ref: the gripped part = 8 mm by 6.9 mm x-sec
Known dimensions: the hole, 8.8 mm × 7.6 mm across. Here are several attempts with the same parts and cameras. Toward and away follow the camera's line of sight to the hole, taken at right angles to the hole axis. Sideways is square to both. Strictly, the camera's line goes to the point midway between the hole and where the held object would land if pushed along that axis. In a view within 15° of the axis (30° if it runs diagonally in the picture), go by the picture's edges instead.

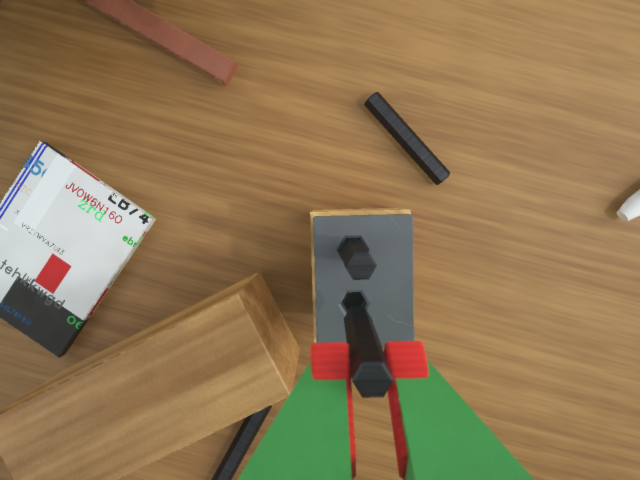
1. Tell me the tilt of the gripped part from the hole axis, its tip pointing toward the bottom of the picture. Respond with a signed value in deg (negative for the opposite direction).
0
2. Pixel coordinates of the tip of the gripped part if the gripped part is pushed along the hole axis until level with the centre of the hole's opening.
(354, 304)
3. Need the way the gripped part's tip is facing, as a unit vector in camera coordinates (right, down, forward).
[0.02, -0.08, 1.00]
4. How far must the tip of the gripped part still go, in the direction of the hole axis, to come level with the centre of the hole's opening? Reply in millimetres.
Unclear when looking along the axis: roughly 11 to 28 mm. A side view would settle it.

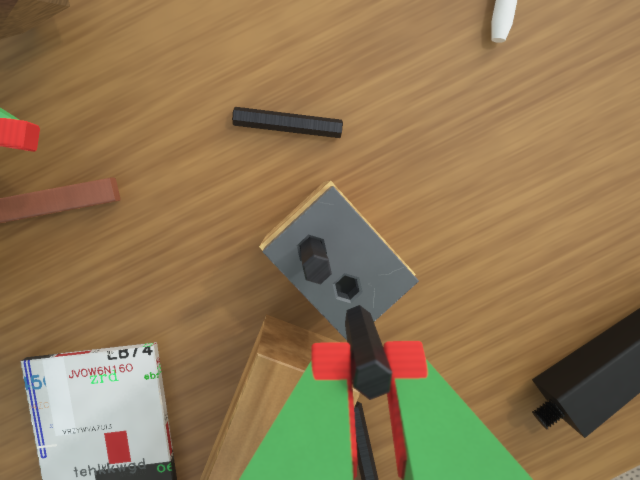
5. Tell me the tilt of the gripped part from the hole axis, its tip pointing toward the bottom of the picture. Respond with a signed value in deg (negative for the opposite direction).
2
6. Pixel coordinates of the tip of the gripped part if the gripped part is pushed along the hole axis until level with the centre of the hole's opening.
(348, 298)
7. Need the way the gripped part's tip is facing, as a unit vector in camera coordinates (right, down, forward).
[0.02, -0.08, 1.00]
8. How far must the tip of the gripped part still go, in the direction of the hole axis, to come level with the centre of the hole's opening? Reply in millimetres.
Unclear when looking along the axis: roughly 17 to 34 mm. A side view would settle it.

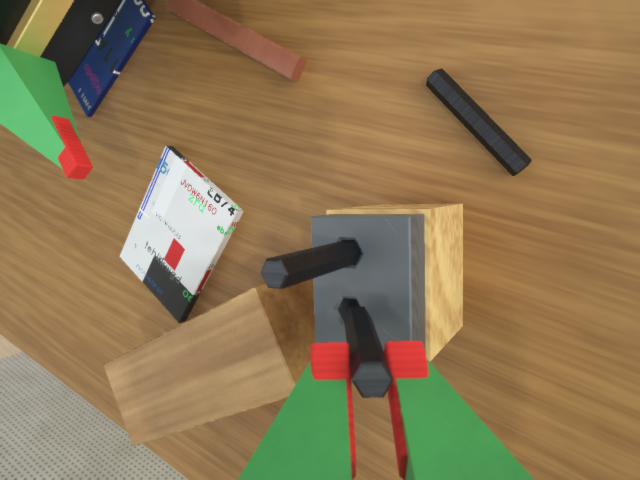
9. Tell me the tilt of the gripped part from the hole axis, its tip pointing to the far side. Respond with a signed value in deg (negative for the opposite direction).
27
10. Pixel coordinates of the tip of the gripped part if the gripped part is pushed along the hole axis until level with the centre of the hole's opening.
(364, 314)
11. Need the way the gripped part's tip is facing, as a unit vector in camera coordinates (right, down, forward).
[0.02, -0.08, 1.00]
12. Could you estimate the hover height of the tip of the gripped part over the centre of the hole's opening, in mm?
4.4 mm

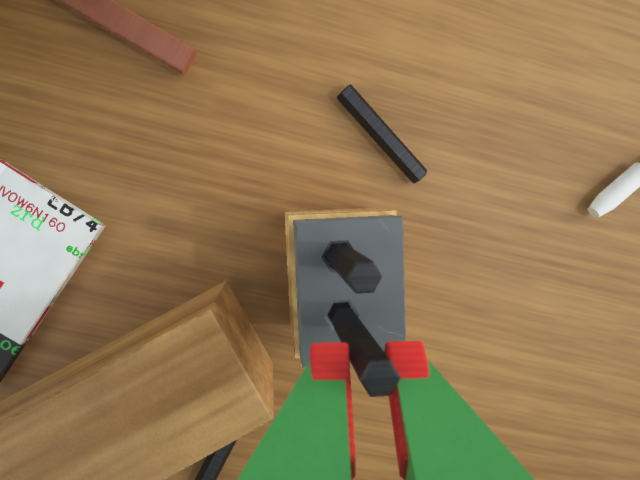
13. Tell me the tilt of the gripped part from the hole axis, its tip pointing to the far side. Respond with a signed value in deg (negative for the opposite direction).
1
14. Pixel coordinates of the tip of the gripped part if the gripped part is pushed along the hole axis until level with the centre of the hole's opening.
(341, 315)
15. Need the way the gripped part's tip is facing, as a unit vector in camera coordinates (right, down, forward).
[-0.09, -0.07, 0.99]
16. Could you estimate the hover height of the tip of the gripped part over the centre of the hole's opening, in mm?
4.9 mm

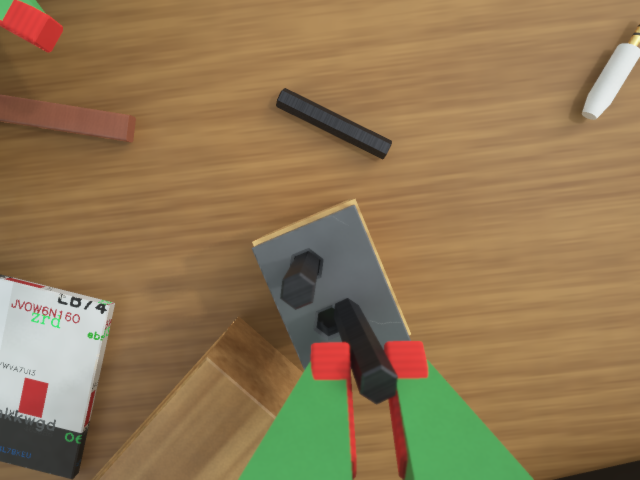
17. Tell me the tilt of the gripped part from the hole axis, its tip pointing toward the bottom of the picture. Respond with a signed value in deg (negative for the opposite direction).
-4
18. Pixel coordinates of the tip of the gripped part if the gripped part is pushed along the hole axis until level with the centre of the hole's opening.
(345, 310)
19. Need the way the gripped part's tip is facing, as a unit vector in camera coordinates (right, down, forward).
[-0.08, -0.15, 0.99]
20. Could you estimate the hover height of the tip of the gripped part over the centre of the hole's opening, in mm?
0.6 mm

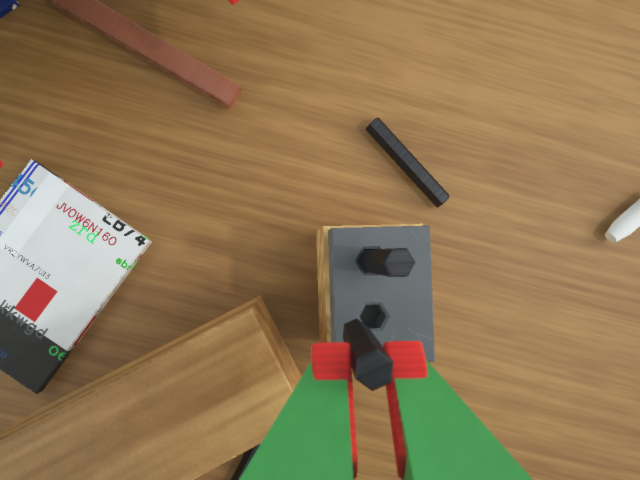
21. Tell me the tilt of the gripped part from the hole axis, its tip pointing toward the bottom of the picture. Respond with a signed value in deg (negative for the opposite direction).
1
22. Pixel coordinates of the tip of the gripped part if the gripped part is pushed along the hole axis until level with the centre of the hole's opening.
(349, 324)
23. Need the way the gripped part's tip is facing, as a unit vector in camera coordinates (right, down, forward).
[0.00, 0.04, 1.00]
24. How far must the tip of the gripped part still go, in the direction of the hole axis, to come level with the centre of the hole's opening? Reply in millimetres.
Unclear when looking along the axis: roughly 7 to 23 mm. A side view would settle it.

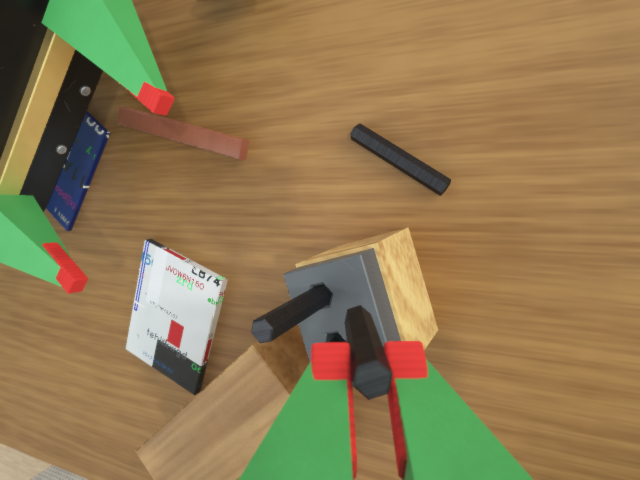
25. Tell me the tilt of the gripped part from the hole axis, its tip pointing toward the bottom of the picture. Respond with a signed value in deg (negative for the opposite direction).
6
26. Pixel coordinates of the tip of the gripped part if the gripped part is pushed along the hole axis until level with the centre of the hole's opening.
(382, 297)
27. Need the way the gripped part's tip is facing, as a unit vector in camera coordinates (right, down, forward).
[0.02, -0.08, 1.00]
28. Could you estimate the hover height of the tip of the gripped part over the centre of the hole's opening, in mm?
22.1 mm

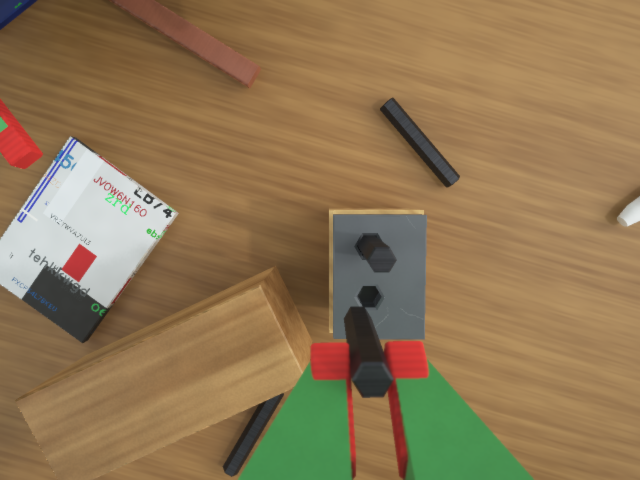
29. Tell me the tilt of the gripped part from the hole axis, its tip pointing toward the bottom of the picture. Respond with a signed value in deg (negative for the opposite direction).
0
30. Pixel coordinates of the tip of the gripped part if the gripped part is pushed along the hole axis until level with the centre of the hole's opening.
(352, 297)
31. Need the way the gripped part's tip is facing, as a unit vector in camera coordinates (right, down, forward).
[0.02, -0.08, 1.00]
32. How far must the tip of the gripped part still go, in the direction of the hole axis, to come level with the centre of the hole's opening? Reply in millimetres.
Unclear when looking along the axis: roughly 21 to 39 mm. A side view would settle it.
